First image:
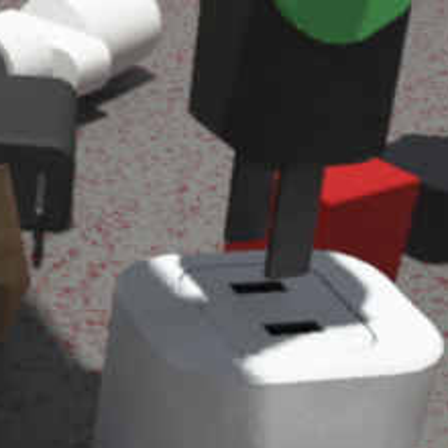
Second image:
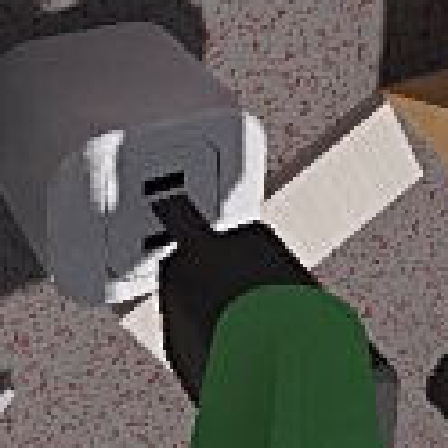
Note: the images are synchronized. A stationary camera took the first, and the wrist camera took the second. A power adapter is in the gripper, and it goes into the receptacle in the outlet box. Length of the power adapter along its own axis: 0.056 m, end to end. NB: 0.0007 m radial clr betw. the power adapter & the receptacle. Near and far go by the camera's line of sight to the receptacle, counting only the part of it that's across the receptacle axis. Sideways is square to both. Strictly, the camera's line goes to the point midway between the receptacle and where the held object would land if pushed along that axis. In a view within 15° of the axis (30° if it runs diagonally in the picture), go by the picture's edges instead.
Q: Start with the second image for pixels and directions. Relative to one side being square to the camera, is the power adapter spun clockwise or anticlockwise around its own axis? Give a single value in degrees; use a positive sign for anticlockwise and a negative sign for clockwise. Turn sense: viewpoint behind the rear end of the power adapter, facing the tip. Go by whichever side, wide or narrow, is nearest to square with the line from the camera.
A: -24
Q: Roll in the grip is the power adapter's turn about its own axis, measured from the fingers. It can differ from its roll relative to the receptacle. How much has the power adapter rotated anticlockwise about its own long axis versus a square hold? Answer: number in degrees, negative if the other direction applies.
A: 1
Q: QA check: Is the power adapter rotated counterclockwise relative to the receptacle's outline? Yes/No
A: Yes
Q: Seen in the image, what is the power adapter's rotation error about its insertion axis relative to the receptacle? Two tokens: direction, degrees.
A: anticlockwise 4
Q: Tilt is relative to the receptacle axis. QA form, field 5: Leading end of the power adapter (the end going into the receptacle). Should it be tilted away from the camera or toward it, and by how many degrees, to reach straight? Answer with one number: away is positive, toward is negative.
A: -2°
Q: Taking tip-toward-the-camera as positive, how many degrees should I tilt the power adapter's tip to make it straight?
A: 2 degrees
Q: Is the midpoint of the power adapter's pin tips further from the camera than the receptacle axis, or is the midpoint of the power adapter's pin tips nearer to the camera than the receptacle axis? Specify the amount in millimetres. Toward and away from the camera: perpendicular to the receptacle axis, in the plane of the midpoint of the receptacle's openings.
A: Nearer, 3 mm
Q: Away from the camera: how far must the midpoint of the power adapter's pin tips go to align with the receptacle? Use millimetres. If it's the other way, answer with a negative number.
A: 3
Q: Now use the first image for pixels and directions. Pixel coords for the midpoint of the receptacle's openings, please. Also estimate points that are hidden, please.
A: (275, 307)
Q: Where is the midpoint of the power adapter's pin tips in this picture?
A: (264, 258)
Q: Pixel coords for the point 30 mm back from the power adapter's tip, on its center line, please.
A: (294, 55)
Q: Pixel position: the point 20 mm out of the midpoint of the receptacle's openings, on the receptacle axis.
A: (300, 180)
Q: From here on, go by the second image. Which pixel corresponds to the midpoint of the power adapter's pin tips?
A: (169, 228)
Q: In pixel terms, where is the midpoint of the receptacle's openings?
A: (163, 212)
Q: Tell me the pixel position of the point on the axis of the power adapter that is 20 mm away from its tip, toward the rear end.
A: (219, 296)
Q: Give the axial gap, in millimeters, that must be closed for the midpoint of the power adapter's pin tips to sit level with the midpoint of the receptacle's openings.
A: 7 mm
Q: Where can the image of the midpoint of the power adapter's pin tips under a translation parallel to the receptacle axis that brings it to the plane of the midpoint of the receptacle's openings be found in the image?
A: (152, 206)
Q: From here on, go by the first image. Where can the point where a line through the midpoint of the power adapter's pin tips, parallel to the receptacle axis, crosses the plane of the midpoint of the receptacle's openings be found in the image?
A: (256, 301)
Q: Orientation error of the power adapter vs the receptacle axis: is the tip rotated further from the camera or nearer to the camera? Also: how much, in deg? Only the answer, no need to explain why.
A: Nearer, 1°
